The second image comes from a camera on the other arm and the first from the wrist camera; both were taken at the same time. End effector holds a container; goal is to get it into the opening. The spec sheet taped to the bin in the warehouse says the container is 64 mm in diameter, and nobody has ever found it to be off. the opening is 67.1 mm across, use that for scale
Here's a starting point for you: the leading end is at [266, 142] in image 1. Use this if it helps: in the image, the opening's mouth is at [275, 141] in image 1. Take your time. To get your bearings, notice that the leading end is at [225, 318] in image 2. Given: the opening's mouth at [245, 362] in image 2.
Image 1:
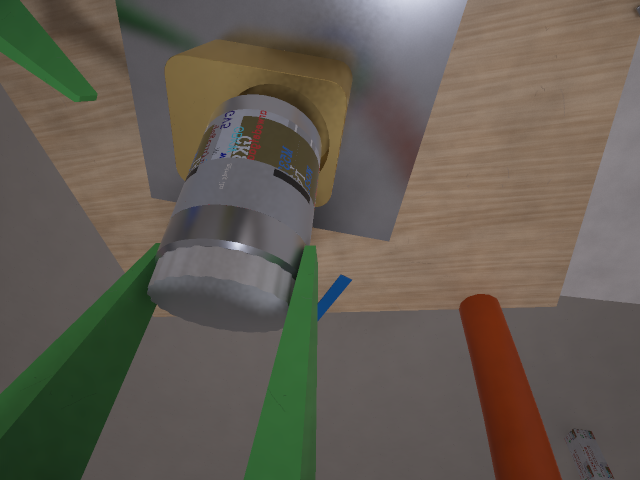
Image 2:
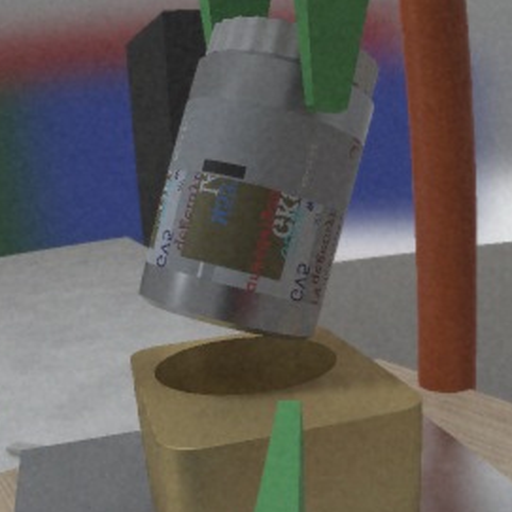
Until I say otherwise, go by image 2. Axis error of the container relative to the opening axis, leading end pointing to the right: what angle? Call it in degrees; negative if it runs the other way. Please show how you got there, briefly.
Leading end at [225, 318]
50 mm back along its center line: [260, 181]
If it were straight, that would be at [212, 176]
The difference has a component of 47.2 px to the right
At about 2.9 px/mm, that's 47.2 / 2.9 = 16.3 mm
Its back end leans asin(16.3 / 50) = 19° that way, so its leading end points to the left
=> -19
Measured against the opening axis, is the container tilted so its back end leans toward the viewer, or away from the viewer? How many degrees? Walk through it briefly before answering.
If it were straight, the container would be seen about 76° from end-on
It's seen about 84° from end-on
Its back end leans 84 - 76 = 8° away from the viewer, so its leading end points toward the viewer
=> Away, 8°
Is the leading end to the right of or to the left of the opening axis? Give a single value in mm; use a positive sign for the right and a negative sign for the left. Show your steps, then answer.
Leading end at [225, 318], opening at [245, 362]
Gap along the axis ≈ 18.1 mm
Pushed straight in, it lands at [229, 366]
Its miss has a component of 16.0 px to the left
Scale that way ≈ 2.75 px/mm
Offset = 16.0 / 2.75 = 5.8 mm
=> -5.8
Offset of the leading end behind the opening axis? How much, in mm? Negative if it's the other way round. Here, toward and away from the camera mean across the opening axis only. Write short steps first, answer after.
Image 2: leading end at [225, 318], opening at [245, 362]
Image 1: leading end at [266, 142], opening at [275, 141]
Let g be the gap along the axis, d the offset away from image 2's camera, and s the offset to the right in image 2
s ≈ -5.8 mm
In image 2 it looks 16.3 mm out along the axis: 0.95 g + 0.31 d = 16.3
In image 1 it looks -4.3 mm across the axis (right is positive): 0.97 d + 0.24 s = -4.3
Solving: g = 18.1 mm, d = -3.0 mm
=> -3.0
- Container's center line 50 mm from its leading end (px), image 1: [248, 212]
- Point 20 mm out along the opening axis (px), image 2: [240, 309]
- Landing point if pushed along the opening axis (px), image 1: [273, 131]
